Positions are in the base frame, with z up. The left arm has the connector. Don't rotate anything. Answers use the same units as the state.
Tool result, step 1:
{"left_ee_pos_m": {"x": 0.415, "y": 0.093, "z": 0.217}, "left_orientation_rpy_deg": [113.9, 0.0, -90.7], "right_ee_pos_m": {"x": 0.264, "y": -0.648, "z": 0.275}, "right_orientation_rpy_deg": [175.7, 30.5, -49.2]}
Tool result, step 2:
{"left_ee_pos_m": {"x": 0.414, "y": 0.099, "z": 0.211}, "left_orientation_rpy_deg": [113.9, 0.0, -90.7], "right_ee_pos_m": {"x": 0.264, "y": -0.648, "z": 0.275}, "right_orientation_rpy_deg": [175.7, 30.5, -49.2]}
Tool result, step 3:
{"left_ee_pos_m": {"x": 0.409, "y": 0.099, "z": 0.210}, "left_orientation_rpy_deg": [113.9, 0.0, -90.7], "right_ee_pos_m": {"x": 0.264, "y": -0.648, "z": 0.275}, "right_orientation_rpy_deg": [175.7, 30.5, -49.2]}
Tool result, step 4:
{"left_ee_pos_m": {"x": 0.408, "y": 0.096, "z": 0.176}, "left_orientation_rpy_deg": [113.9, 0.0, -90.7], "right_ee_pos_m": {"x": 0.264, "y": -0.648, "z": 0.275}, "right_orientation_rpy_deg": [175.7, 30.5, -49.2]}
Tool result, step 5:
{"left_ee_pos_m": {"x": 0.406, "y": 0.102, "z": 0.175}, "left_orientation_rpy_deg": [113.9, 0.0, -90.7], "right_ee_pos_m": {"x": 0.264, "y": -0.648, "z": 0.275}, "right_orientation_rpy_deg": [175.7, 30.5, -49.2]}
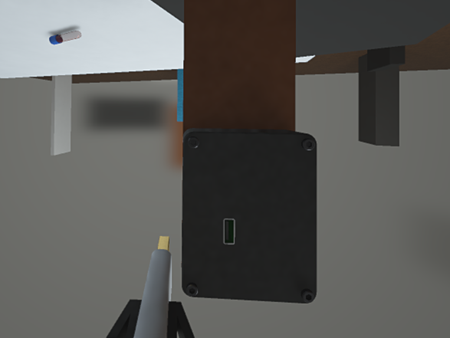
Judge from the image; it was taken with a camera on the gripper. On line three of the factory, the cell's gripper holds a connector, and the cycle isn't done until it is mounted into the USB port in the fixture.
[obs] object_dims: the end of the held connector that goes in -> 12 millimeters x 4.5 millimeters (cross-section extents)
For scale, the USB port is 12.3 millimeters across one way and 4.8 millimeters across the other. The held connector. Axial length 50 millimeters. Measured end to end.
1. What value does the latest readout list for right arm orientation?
[175.7, 30.5, -49.2]
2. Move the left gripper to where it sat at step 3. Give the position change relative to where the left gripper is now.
{"x": 0.003, "y": -0.003, "z": 0.035}
